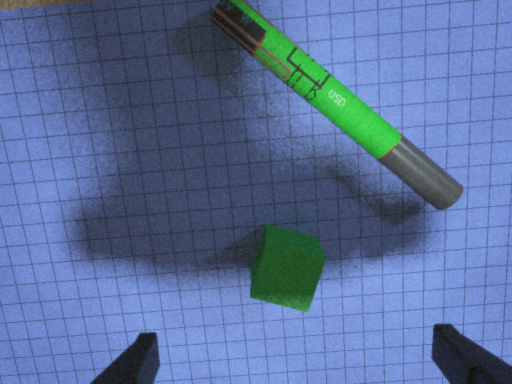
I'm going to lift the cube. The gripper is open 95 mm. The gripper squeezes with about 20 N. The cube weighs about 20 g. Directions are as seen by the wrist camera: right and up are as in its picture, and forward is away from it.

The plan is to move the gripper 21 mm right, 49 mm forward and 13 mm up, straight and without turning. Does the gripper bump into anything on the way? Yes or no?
No

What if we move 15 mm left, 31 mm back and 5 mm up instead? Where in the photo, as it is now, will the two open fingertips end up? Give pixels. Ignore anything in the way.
[71, 381] and [433, 371]

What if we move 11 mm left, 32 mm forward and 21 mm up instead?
[153, 270] and [370, 263]

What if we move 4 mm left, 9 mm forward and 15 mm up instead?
[154, 299] and [407, 291]

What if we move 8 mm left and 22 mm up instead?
[135, 285] and [408, 276]

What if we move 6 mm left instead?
[142, 349] and [415, 341]

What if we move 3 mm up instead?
[159, 341] and [431, 332]
